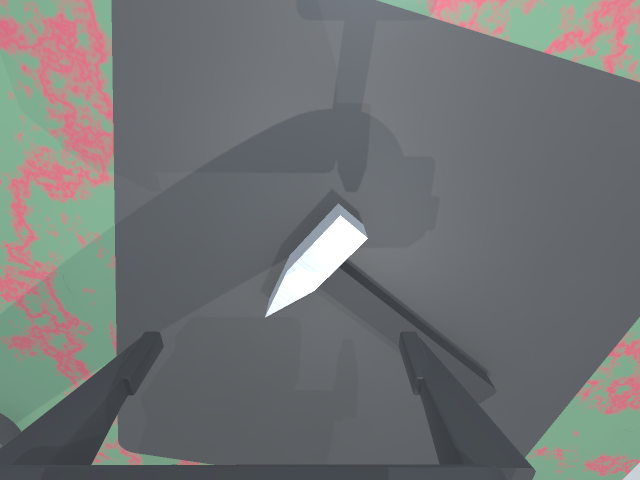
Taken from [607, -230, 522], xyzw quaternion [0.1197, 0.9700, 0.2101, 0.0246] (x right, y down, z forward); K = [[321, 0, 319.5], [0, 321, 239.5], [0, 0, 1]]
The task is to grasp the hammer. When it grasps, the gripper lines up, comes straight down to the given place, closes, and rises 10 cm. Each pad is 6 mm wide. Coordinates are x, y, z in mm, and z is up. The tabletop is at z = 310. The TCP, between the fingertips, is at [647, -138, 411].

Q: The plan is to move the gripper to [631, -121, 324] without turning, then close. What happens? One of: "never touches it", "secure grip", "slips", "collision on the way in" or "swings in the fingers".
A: secure grip

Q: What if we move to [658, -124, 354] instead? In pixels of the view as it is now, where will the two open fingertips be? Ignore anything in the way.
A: [197, 296] and [365, 296]

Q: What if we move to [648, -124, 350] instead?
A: [214, 289] and [379, 289]

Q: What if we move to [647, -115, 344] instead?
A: [222, 295] and [381, 295]

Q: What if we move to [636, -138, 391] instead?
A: [200, 307] and [412, 307]

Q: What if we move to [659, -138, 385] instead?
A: [164, 309] and [366, 309]

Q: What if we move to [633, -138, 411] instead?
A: [193, 333] and [431, 332]

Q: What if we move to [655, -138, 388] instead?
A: [169, 310] and [374, 310]

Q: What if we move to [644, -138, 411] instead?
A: [169, 337] and [406, 337]
